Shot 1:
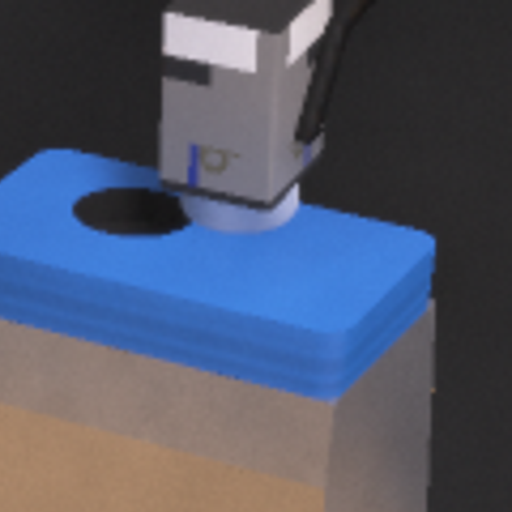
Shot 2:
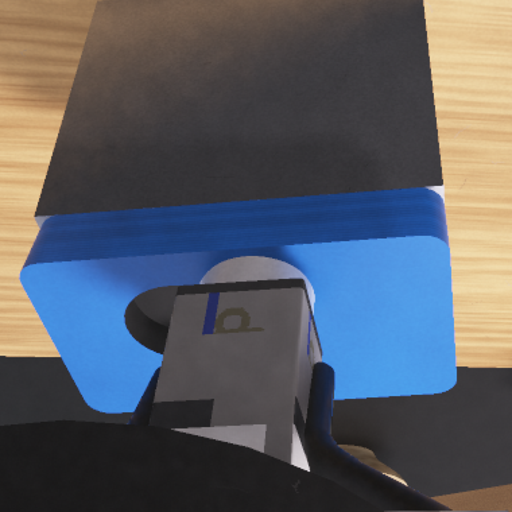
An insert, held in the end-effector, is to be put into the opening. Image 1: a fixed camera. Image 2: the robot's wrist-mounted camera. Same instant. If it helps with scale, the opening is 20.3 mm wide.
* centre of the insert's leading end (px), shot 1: x=239, y=207
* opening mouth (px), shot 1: x=133, y=211
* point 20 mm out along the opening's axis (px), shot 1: x=140, y=94
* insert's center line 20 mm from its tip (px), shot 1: x=244, y=92
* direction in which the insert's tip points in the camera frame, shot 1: [0.02, 0.75, 0.66]
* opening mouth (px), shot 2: x=182, y=323
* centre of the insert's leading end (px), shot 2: x=257, y=290
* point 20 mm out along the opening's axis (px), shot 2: x=159, y=428
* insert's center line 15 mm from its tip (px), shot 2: x=247, y=371
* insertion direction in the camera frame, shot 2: [0.00, -0.60, 0.80]
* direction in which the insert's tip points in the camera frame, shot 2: [0.00, -0.66, 0.75]
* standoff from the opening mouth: 1 mm
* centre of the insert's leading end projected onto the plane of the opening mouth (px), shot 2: x=257, y=285
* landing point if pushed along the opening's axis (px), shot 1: x=238, y=213
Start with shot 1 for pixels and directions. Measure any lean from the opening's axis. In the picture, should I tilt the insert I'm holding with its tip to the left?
Yes
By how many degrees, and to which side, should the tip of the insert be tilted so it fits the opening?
2.1° to the left
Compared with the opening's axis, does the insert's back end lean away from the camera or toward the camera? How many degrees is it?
3.9° toward
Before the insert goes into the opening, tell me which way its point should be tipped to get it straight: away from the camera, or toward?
Toward
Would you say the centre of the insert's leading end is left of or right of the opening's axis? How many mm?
17 mm right
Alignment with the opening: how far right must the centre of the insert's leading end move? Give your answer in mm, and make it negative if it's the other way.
-17
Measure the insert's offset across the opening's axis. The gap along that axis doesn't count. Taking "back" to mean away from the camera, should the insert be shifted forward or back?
forward
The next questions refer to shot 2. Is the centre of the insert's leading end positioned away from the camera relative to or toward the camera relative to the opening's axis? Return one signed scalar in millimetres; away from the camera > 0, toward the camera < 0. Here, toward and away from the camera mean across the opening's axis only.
-13
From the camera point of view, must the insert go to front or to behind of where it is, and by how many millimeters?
To behind, 13 mm
